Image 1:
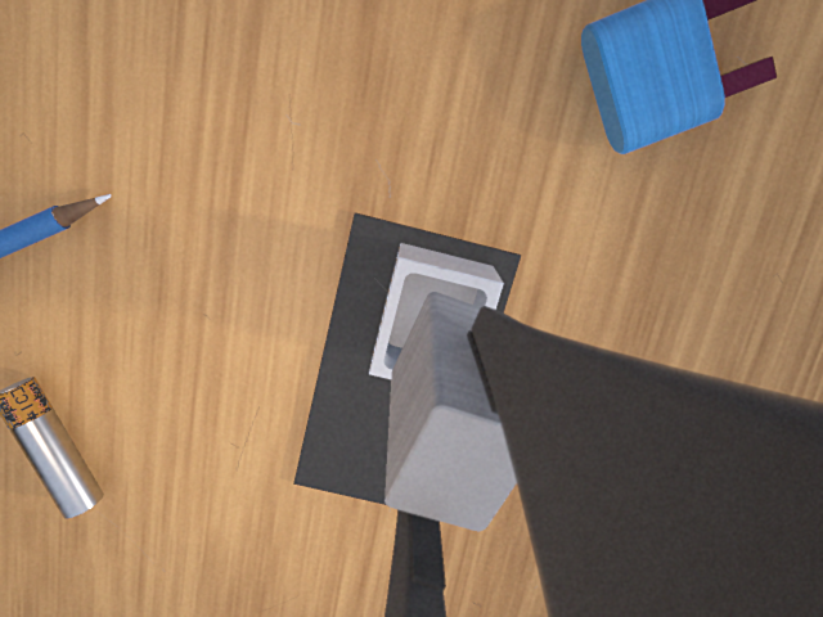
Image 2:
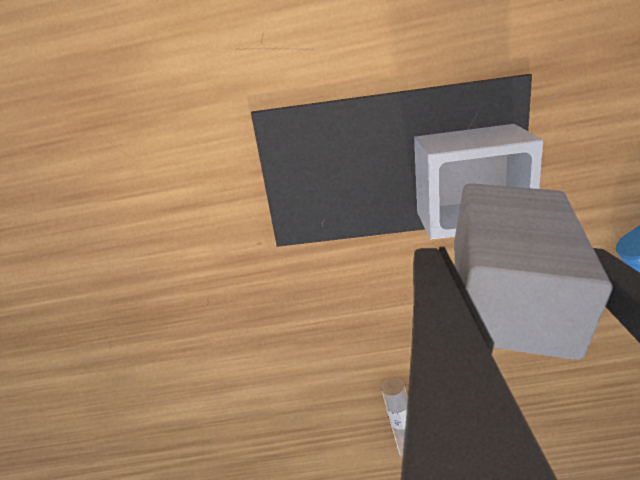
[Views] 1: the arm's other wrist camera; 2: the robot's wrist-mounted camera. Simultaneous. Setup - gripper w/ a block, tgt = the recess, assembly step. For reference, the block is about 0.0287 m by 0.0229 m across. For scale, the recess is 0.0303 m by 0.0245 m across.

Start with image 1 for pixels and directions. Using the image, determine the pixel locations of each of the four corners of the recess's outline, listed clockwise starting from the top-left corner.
(406, 270), (489, 291), (461, 386), (381, 367)

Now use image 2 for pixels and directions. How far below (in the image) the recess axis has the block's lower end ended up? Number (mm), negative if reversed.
2.9

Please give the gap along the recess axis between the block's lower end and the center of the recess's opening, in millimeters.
16.9

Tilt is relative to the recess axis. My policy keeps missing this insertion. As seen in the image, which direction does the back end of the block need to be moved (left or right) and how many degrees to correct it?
Right, 13 degrees

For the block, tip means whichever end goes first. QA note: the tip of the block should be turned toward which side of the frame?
Left

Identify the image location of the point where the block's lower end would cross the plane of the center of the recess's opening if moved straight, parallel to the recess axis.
(488, 200)

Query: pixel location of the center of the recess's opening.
(484, 192)

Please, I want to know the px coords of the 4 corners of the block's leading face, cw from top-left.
(465, 183), (565, 191), (546, 255), (454, 245)

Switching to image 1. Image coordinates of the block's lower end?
(449, 347)

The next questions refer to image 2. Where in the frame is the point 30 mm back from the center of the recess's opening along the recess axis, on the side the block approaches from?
(519, 229)

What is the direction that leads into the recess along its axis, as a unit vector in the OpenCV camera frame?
[0.00, -0.44, 0.90]

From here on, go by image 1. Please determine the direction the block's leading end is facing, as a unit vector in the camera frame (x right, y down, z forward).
[0.00, -0.50, 0.87]

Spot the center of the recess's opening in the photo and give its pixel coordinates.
(434, 330)

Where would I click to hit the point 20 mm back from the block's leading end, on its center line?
(453, 394)

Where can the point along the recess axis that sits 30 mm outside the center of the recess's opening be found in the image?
(437, 367)

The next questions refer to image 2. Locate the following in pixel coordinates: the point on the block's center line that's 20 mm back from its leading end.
(514, 255)

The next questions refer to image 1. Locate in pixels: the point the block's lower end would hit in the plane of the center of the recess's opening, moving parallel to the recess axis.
(446, 328)

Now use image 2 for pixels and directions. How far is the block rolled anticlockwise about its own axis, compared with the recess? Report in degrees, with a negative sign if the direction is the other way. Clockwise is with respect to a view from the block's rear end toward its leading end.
-8

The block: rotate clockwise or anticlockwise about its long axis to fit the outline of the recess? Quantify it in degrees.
8° anticlockwise

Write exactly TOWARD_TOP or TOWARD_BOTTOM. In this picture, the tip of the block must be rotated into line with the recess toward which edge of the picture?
TOWARD_BOTTOM

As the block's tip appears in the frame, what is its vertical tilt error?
Tip tilted up

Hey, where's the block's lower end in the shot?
(506, 220)
